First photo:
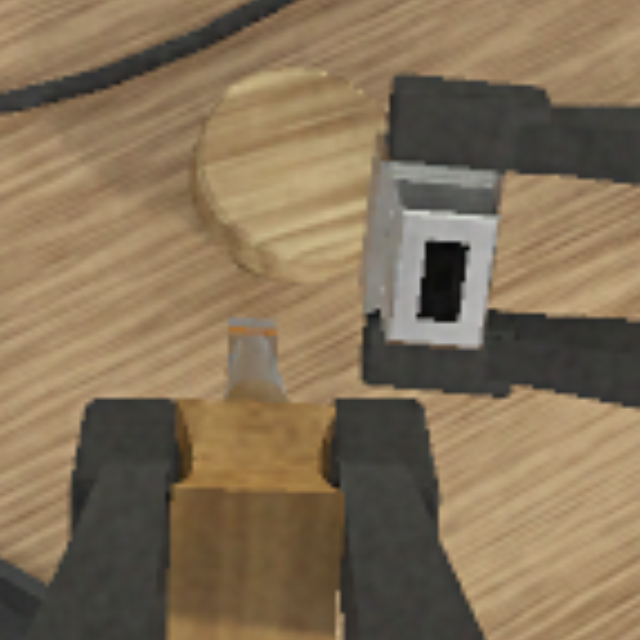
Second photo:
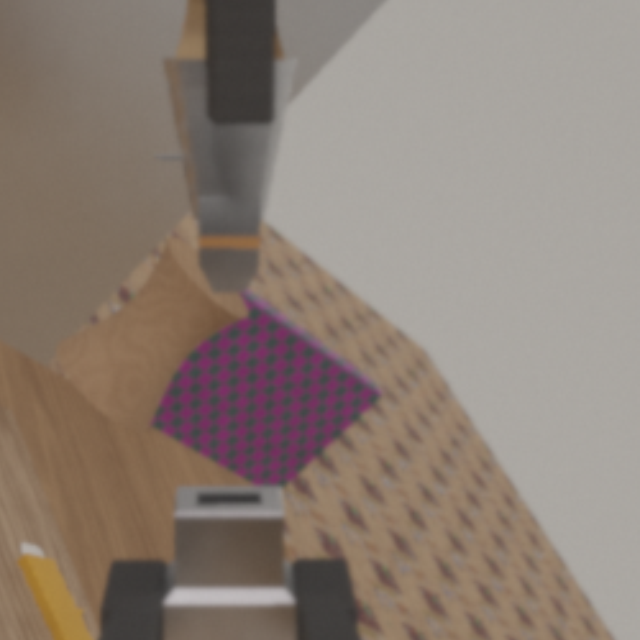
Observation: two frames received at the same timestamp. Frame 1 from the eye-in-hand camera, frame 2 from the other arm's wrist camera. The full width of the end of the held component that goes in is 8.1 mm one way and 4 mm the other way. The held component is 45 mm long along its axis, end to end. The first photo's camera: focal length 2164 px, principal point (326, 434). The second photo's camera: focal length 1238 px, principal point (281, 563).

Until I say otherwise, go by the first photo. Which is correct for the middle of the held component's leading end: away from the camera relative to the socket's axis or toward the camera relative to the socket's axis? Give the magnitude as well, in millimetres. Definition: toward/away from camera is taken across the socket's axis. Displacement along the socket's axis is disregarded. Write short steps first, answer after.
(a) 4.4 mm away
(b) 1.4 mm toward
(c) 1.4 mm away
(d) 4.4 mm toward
The first photo: tip at (249, 347), socket at (442, 281)
The second photo: tip at (228, 291), socket at (229, 498)
Let g be the gap along the axis, d the offset away from the first photo's camera, and s the offset to the right in the first photo
s ≈ -18.5 mm
In the first photo it looks 1.4 mm out along the axis: 0.34 g + 0.93 d + 0.12 s = 1.4
In the second photo it looks 28.0 mm out along the axis: 0.93 g - 0.08 d - 0.35 s = 28.0
Solving: g = 22.8 mm, d = -4.4 mm
Final answer: d

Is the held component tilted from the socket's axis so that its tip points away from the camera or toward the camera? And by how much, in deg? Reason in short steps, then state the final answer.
Tip at (249, 347)
30 mm back along its center line: (252, 487)
If it were straight, that would be at (250, 489)
The difference has a component of 1.5 px toward the camera
At about 12.11 px/mm, that's 1.5 / 12.11 = 0.1 mm
Its tail end leans asin(0.1 / 30) = 0° that way
Final answer: 0°

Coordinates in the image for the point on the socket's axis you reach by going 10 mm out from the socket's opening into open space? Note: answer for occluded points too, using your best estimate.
(451, 316)

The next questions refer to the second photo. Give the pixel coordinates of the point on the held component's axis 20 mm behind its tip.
(229, 134)

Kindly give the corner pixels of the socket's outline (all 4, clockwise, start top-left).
(197, 493), (261, 493), (262, 504), (196, 505)

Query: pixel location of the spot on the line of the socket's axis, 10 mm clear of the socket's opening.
(228, 424)

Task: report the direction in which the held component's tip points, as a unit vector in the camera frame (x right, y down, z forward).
[-0.02, 0.91, 0.41]

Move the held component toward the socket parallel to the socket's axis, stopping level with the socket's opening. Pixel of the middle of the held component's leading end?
(229, 451)

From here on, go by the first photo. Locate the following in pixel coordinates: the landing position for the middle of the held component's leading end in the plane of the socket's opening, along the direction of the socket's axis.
(249, 264)
